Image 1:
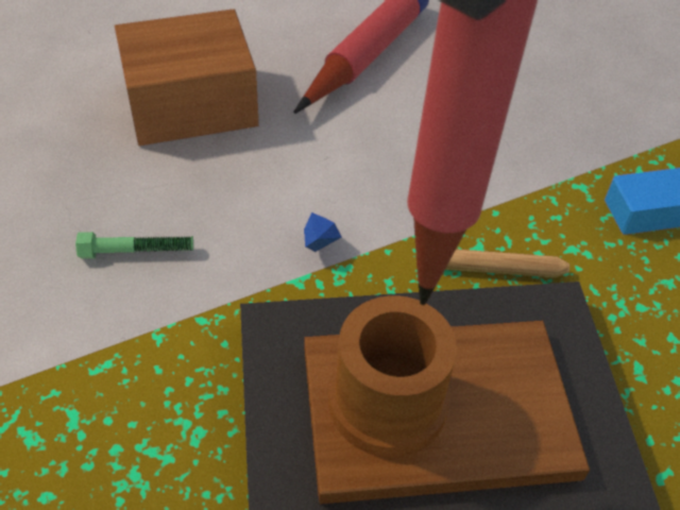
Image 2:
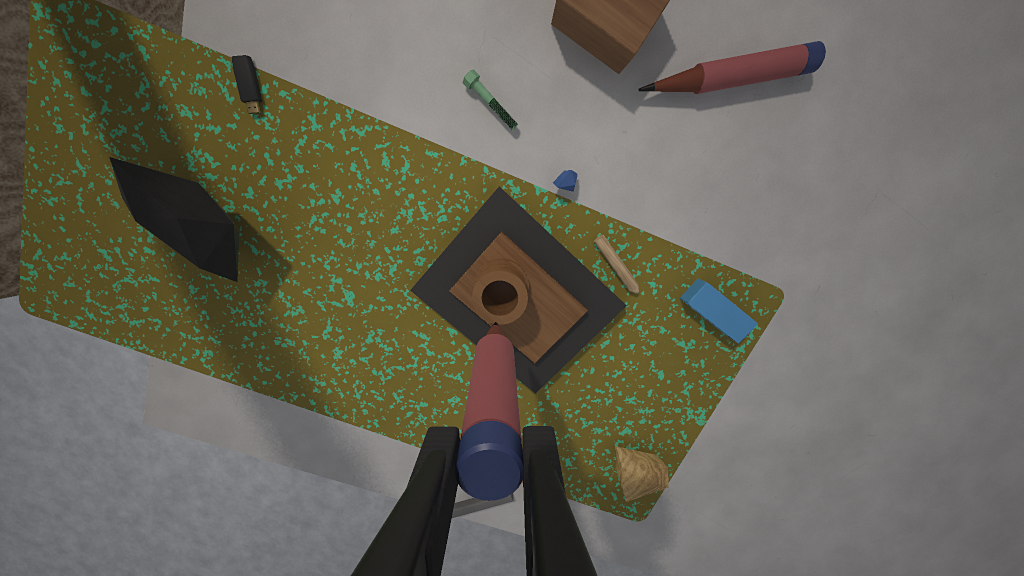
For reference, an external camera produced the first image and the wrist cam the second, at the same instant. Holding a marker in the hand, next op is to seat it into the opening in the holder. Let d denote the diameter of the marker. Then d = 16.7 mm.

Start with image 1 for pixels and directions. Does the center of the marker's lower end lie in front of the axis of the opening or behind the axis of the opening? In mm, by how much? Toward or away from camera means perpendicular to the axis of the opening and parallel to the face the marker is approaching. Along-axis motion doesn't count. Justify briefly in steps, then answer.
Image 1: leading end at (422, 302), opening at (397, 343)
Image 2: leading end at (495, 323), opening at (499, 298)
Let g be the gap along the axis, d the offset away from image 1's camera, and s the offset to the right in image 1
s ≈ 4.7 mm
In image 1 it looks 11.3 mm out along the axis: 0.55 g + 0.83 d - 0.01 s = 11.3
In image 2 it looks 13.5 mm out along the axis: 0.27 g - 0.59 d + 0.76 s = 13.5
Solving: g = 27.2 mm, d = -4.4 mm
Answer: 4.4 mm in front
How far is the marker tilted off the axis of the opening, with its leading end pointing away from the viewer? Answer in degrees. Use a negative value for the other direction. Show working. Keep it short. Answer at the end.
If it were straight, the marker would be seen about 36° from end-on
It's seen about 38° from end-on
Its rear end leans 38 - 36 = 2° away from the viewer, so its leading end points toward the viewer
Answer: -2
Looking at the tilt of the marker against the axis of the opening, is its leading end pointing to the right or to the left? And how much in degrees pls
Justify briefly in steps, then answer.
Leading end at (422, 302)
50 mm back along its center line: (454, 160)
If it were straight, that would be at (449, 163)
The difference has a component of 3.7 px to the right
At about 4.77 px/mm, that's 3.7 / 4.77 = 0.8 mm
Its rear end leans asin(0.8 / 50) = 1° that way, so its leading end points to the left
Answer: 1° left
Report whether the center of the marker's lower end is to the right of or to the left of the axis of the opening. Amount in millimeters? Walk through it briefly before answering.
Leading end at (422, 302), opening at (397, 343)
Gap along the axis ≈ 27.0 mm
Pushed straight in, it lands at (412, 359)
Its miss has a component of 16.7 px to the right
Scale that way ≈ 3.56 px/mm
Offset = 16.7 / 3.56 = 4.7 mm
Answer: 4.7 mm right
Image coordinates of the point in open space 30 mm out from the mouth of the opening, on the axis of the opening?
(408, 279)
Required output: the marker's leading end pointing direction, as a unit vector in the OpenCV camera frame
[-0.06, 0.65, 0.76]
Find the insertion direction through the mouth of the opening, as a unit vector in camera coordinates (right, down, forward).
[-0.04, 0.63, 0.77]
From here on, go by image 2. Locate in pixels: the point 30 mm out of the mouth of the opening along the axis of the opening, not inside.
(497, 314)
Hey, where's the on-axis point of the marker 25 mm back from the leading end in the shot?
(495, 341)
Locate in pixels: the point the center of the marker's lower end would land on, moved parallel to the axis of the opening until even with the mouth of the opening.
(497, 308)
